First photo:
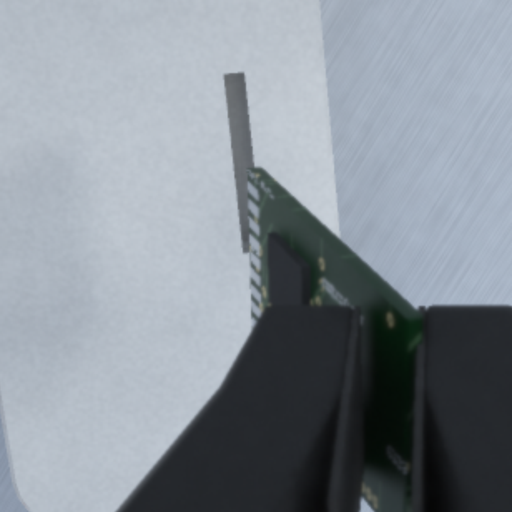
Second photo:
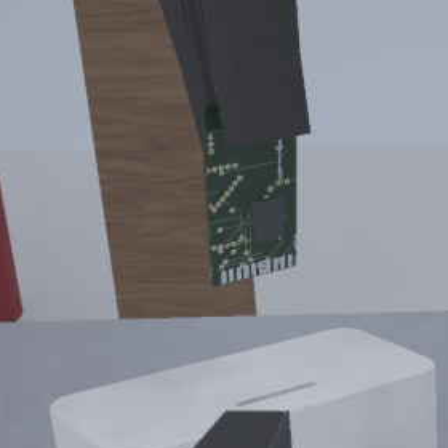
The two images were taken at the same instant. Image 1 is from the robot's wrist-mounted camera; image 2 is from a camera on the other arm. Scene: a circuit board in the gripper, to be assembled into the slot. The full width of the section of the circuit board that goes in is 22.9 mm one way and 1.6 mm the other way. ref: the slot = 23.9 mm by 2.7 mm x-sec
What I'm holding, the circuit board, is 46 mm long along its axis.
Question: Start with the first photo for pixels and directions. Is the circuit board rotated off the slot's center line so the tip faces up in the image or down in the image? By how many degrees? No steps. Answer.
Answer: up, 4°
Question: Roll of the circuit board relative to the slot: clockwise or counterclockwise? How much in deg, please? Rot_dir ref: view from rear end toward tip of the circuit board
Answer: clockwise, 4°
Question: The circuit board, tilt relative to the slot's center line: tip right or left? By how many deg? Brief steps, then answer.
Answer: Tip at (256, 264)
30 mm back along its center line: (351, 368)
If it were straight, that would be at (264, 355)
The difference has a component of 86.3 px right
At about 10.46 px/mm, that's 86.3 / 10.46 = 8.3 mm
Its rear end leans asin(8.3 / 30) = 16° that way, so its tip points left
Answer: left, 16°
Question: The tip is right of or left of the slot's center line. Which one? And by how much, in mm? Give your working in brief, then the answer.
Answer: Tip at (256, 264), slot at (243, 164)
Gap along the axis ≈ 32.8 mm
Pushed straight in, it lands at (249, 192)
Its miss has a component of 4.4 px right
Scale that way ≈ 7.7 px/mm
Offset = 4.4 / 7.7 = 0.6 mm
Answer: right, 0.6 mm
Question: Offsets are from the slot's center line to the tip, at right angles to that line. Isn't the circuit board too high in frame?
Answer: No
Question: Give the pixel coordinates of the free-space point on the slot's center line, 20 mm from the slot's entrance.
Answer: (247, 203)
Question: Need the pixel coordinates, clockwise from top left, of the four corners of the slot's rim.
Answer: (223, 73), (244, 72), (263, 251), (242, 253)
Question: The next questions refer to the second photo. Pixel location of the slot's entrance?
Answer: (277, 393)
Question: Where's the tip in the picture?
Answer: (254, 275)
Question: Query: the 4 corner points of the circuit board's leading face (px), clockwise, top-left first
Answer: (210, 284), (293, 263), (296, 266), (213, 287)
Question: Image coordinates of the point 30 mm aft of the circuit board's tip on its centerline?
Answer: (251, 163)
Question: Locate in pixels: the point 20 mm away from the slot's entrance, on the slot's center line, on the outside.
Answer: (271, 321)
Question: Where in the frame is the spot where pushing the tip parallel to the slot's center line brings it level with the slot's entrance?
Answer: (265, 397)
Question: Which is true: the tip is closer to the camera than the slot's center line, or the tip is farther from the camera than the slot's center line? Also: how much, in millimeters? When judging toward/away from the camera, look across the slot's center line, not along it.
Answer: closer, 2.1 mm
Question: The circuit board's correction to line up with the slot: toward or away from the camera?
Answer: Away
